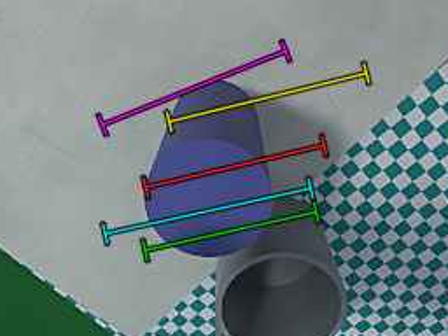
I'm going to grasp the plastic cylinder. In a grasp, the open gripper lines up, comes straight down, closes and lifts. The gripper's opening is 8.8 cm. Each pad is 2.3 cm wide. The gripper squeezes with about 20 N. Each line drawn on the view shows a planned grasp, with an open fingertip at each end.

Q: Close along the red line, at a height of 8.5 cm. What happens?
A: It's held firmly, and lifts cleanly.
